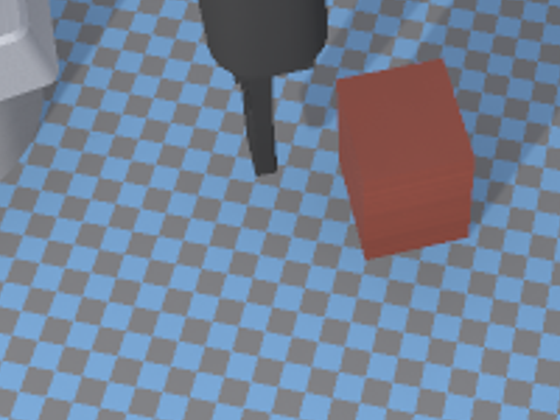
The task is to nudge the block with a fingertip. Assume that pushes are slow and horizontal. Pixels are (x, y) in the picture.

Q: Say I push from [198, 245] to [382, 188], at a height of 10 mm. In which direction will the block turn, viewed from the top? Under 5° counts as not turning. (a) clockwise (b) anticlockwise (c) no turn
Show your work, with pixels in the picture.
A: In the picture, it goes mostly right.
The center of mass is at [403, 160]. Projected to the push's height, it's at [403, 181].
The push's line passes through the center of mass.
Pushing right, through the center of mass, slides it with almost no turn.
Answer: c
